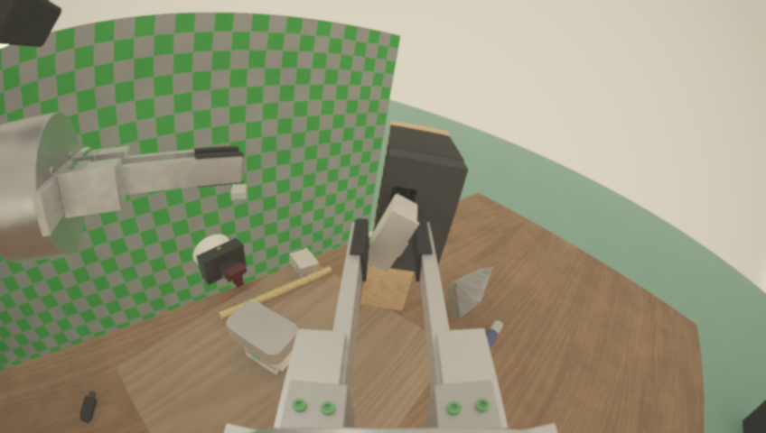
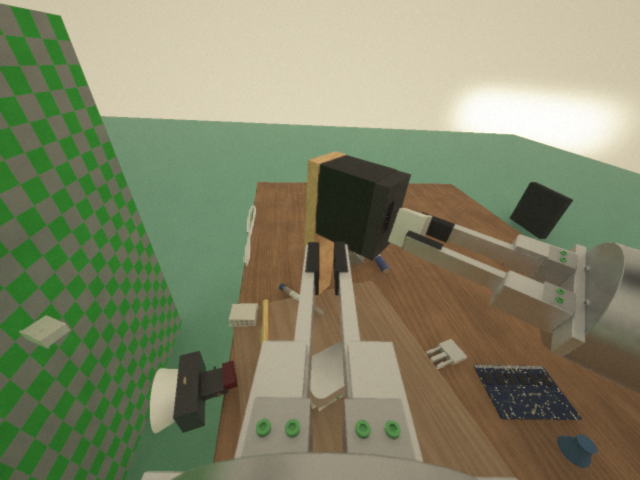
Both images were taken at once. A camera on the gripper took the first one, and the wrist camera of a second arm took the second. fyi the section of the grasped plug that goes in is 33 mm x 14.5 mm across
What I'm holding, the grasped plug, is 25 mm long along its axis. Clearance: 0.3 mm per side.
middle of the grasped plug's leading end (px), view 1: [393, 221]
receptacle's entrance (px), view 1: [399, 212]
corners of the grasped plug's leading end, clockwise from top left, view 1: [396, 193], [418, 205], [391, 247], [370, 236]
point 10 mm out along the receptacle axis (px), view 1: [399, 220]
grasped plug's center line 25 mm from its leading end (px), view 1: [389, 243]
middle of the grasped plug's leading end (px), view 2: [396, 224]
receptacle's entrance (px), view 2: [387, 218]
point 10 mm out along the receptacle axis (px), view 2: [397, 222]
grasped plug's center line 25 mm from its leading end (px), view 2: [422, 234]
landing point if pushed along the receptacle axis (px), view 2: [385, 220]
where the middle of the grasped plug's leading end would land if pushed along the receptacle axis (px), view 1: [394, 212]
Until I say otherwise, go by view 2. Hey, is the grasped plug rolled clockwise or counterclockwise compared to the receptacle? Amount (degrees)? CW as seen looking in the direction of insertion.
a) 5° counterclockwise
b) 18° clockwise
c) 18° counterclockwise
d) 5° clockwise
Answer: b
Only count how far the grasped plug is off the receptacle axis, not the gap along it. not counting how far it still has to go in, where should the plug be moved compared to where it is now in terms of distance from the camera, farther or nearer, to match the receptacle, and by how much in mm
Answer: farther, 2.6 mm
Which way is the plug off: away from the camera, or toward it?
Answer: toward
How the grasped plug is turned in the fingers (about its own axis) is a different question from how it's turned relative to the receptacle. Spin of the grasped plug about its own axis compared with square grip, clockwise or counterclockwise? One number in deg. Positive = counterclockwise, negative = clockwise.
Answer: -28
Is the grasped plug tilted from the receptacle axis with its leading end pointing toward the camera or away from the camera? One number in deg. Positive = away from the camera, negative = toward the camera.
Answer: 6
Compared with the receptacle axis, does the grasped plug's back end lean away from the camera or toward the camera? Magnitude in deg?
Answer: toward, 6°
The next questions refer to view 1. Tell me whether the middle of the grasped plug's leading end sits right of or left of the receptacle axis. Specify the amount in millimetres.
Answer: left, 3.6 mm
